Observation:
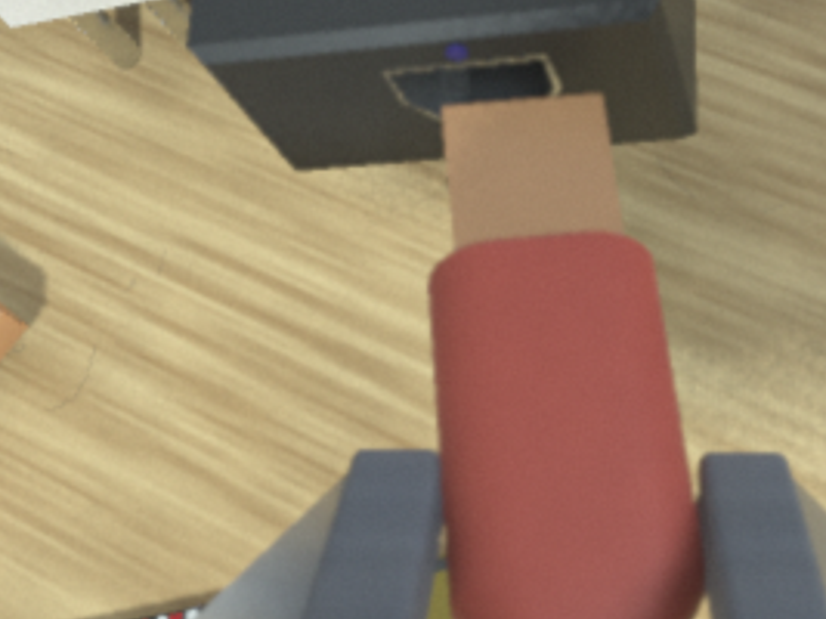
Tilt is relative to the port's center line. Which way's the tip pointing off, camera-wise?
Away from the camera.
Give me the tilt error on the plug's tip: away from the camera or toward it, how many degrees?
Away from the camera, 14°
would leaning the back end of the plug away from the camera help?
yes
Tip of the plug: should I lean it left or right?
Right.
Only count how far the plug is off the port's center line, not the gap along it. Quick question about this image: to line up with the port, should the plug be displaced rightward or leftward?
It should be displaced leftward.
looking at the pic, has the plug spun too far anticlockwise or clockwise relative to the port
clockwise
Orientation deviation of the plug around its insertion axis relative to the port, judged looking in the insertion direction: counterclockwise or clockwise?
clockwise
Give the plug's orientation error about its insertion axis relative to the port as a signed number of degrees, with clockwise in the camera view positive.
12°
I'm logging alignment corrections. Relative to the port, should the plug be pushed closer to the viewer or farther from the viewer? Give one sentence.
It should be pushed farther from the viewer.
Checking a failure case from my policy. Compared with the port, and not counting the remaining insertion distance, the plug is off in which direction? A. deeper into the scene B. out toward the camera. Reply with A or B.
B
